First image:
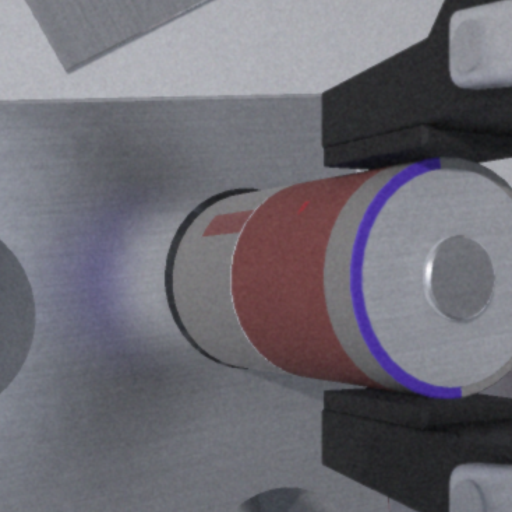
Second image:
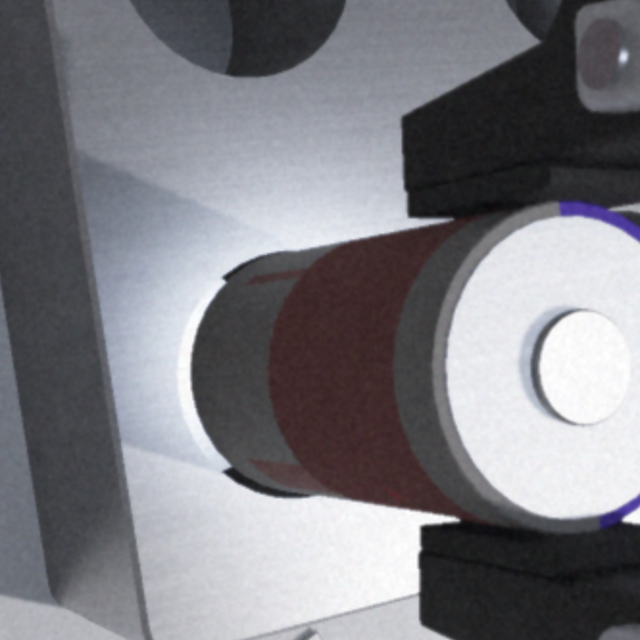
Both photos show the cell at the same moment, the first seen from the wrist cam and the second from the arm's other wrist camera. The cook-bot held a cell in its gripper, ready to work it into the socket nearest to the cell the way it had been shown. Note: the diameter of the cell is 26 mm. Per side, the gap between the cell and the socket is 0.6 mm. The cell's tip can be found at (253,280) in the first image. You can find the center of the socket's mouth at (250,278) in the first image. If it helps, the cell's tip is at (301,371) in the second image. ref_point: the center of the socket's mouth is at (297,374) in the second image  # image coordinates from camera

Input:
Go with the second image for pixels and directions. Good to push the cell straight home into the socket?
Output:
Yes. It's lined up and straight, so guide it straight in.
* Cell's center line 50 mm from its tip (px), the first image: (455,277)
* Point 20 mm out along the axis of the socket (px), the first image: (314,277)
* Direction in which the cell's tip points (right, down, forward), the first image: [-0.50, 0.00, 0.86]
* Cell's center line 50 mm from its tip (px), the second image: (576,367)
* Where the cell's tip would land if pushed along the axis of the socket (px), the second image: (297,371)
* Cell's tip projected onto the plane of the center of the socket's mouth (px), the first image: (250,280)
